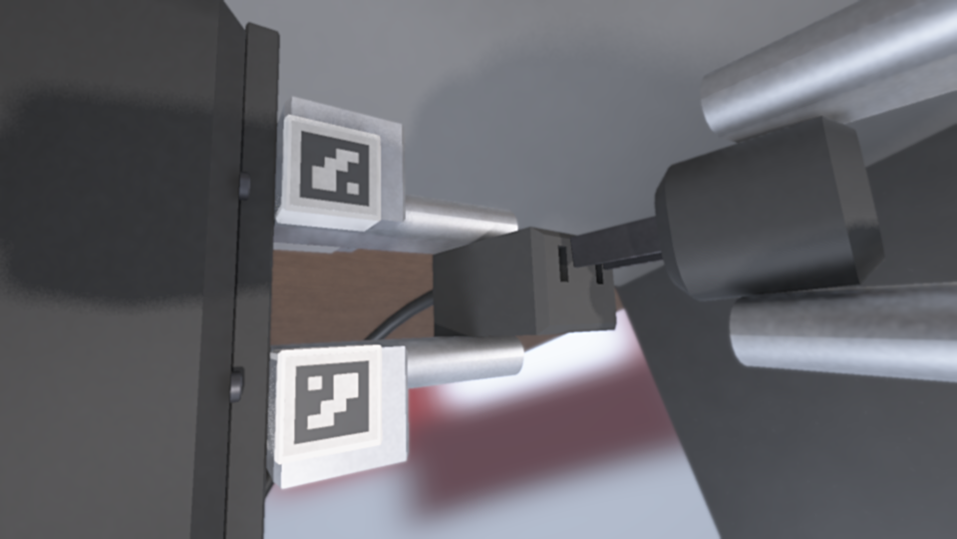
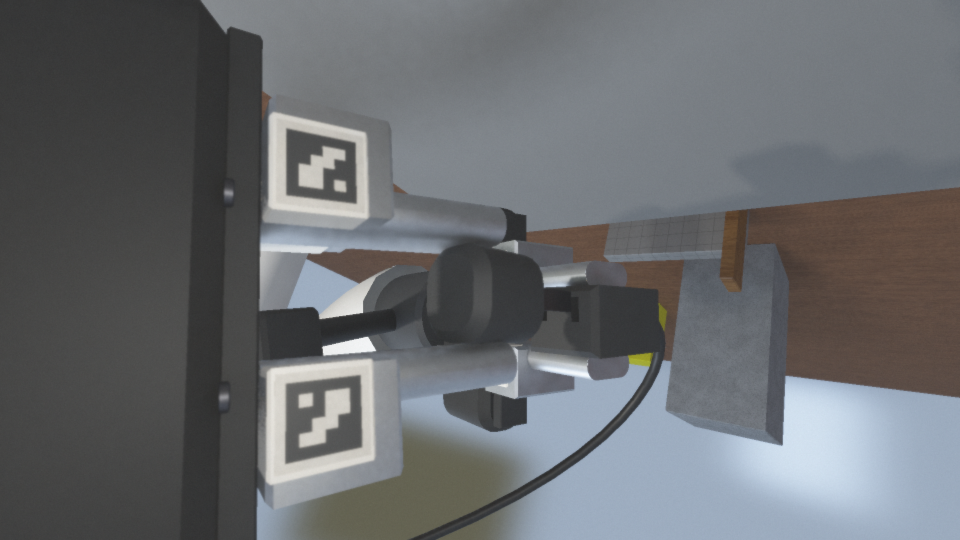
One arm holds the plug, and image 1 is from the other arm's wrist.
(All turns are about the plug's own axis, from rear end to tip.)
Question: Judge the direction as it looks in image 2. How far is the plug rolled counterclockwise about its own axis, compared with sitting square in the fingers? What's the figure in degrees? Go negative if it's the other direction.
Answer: -3

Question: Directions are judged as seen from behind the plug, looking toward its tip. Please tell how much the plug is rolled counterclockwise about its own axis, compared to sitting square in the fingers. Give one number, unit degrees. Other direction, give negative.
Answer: -3

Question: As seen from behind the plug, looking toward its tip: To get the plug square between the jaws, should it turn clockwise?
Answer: No
